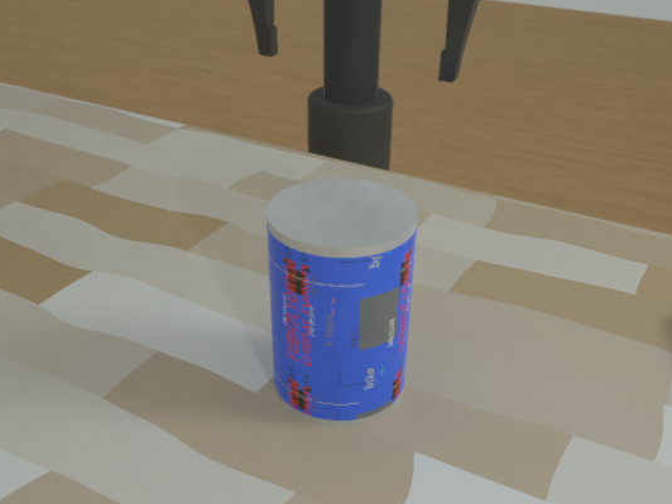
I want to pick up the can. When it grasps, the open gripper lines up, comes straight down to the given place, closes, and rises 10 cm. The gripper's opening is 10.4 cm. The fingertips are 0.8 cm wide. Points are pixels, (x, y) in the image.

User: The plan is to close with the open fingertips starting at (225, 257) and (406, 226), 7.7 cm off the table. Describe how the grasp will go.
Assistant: It slips out as the fingers close.
